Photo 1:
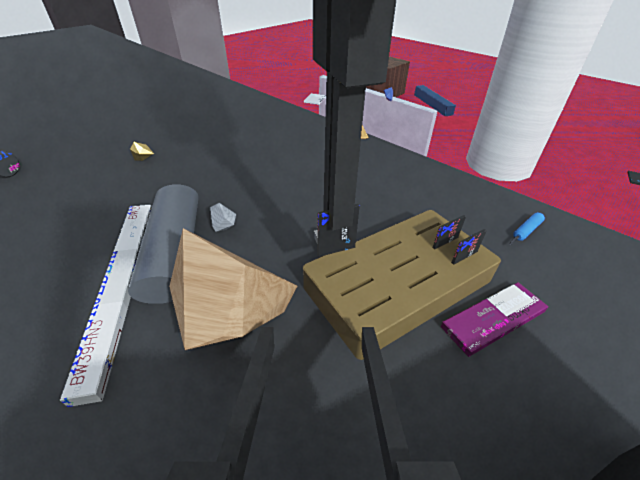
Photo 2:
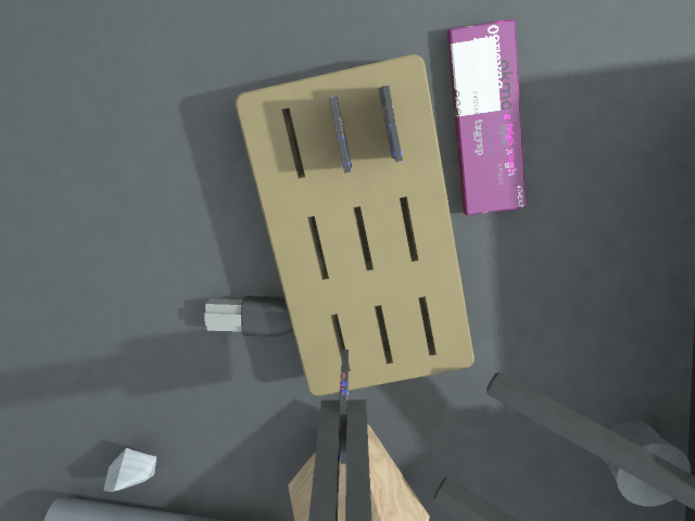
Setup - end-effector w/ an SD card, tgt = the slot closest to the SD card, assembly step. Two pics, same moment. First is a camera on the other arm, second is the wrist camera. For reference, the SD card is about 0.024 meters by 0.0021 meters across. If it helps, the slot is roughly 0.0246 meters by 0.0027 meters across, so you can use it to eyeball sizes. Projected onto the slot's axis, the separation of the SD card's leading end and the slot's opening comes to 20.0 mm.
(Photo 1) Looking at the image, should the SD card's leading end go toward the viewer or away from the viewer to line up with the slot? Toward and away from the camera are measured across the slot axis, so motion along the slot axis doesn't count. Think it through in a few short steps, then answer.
Photo 1: leading end at (336, 251), slot at (341, 269)
Photo 2: leading end at (345, 380), slot at (340, 343)
Let g be the gap along the axis, d the offset away from photo 1's camera, and s the offset to the right in photo 1
s ≈ -3.9 mm
In photo 1 it looks 10.5 mm out along the axis: 0.68 g + 0.73 d + 0.01 s = 10.5
In photo 2 it looks 2.5 mm across the axis (right is positive): -0.93 d + 0.37 s = 2.5
Solving: g = 20.1 mm, d = -4.2 mm
Answer: Away

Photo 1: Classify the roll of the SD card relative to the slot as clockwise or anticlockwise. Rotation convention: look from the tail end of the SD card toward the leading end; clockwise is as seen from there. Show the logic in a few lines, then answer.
Across its leading end, its midline runs from (317, 256) to (354, 246)
Matched to the slot, that would run from (319, 258) to (352, 244)
So it's rolled about 12° clockwise
Answer: Clockwise

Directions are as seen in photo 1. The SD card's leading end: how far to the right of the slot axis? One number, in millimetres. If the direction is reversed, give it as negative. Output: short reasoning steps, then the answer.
Leading end at (336, 251), slot at (341, 269)
Gap along the axis ≈ 20.0 mm
Pushed straight in, it lands at (335, 273)
Its miss has a component of 6.1 px to the left
Scale that way ≈ 1.55 px/mm
Offset = 6.1 / 1.55 = 3.9 mm
Answer: -3.9
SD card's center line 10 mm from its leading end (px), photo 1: (337, 239)
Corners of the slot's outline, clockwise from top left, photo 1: (324, 275), (355, 260), (357, 263), (326, 278)
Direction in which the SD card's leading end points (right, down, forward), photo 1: [-0.01, 0.75, 0.67]
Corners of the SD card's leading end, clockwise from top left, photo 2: (342, 349), (348, 349), (348, 410), (343, 410)
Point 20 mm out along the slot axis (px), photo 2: (339, 366)
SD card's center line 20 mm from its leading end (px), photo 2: (344, 409)
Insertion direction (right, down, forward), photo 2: [0.01, -0.26, 0.96]
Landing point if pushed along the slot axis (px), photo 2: (346, 356)
